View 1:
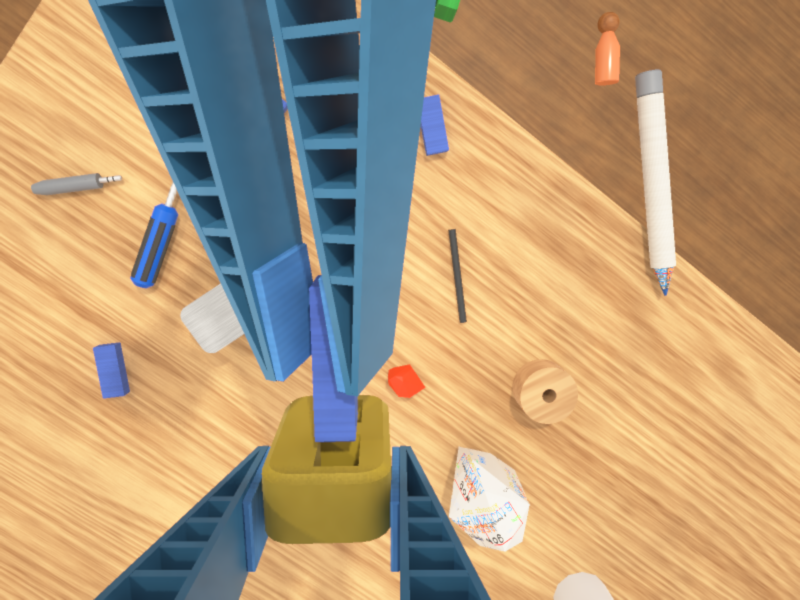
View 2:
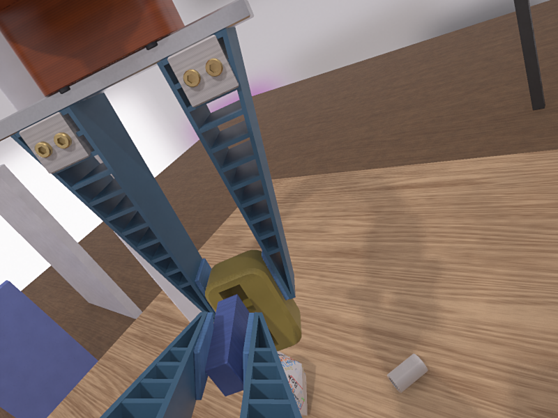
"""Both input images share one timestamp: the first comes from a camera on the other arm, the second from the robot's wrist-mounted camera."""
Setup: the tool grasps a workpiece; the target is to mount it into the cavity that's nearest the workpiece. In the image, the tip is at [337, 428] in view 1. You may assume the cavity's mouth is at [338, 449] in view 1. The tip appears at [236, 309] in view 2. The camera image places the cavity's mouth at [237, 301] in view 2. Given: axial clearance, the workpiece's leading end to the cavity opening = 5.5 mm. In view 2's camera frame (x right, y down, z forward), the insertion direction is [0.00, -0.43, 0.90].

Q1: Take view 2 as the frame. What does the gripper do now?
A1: It's lined up and straight, so slide it straight in.

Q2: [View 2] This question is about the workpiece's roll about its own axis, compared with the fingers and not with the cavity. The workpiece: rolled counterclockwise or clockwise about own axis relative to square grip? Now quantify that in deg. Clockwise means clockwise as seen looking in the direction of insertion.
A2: 27° counterclockwise
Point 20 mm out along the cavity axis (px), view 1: [336, 368]
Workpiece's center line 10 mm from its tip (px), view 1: [336, 387]
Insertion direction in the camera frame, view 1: [0.00, 0.97, 0.22]
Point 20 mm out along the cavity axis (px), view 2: [232, 335]
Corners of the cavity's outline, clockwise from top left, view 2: [218, 292], [239, 284], [256, 310], [236, 318]
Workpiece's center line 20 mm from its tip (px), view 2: [230, 346]
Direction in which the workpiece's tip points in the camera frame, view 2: [0.00, -0.44, 0.90]
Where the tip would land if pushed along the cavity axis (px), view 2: [237, 301]
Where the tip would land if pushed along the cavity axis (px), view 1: [338, 450]
